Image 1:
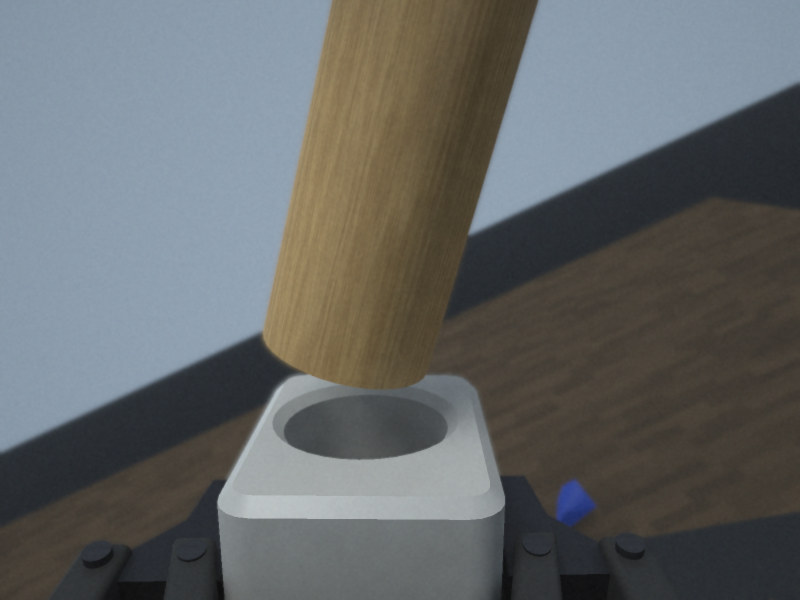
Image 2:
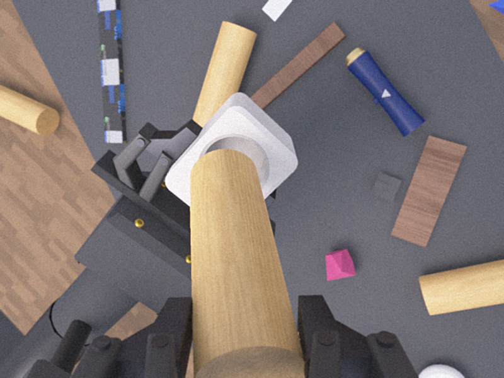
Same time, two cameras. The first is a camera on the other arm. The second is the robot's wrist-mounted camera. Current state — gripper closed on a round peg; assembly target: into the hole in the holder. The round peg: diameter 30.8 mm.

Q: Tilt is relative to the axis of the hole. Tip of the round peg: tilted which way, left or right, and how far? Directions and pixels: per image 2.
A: 10° to the left

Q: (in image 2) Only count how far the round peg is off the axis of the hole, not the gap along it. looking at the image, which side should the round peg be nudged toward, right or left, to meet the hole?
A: right

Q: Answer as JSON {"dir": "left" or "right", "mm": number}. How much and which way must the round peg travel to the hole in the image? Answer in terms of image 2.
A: {"dir": "right", "mm": 4}

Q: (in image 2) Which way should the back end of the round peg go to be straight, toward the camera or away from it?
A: Toward the camera, by 12°.

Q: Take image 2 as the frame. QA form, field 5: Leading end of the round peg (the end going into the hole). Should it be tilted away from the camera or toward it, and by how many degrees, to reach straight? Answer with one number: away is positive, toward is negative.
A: 12°

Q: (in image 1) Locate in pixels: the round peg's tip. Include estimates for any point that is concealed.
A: (346, 347)

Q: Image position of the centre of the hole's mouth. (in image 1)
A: (366, 415)

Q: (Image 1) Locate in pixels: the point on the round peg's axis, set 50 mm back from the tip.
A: (418, 67)

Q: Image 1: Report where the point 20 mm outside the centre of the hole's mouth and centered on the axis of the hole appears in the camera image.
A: (364, 314)

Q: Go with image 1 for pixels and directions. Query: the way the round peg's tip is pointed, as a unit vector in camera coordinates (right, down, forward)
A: [-0.25, 0.92, 0.31]

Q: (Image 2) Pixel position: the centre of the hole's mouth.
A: (233, 168)

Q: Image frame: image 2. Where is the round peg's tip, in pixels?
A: (224, 178)

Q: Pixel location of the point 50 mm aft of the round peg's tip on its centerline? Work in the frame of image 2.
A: (234, 258)

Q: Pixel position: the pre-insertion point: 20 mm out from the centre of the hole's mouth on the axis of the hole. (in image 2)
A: (231, 184)

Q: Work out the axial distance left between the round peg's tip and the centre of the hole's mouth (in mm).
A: 14 mm

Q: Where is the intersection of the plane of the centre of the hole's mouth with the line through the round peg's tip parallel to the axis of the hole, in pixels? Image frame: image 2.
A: (226, 167)

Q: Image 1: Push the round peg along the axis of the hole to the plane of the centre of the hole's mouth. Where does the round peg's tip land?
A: (348, 419)

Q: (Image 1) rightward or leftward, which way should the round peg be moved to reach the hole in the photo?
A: rightward

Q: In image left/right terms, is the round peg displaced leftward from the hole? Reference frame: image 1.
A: Yes

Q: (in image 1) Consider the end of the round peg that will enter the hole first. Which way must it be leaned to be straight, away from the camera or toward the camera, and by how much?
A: Toward the camera, 6°

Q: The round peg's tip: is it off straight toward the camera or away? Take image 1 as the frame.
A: Away, by 6°.
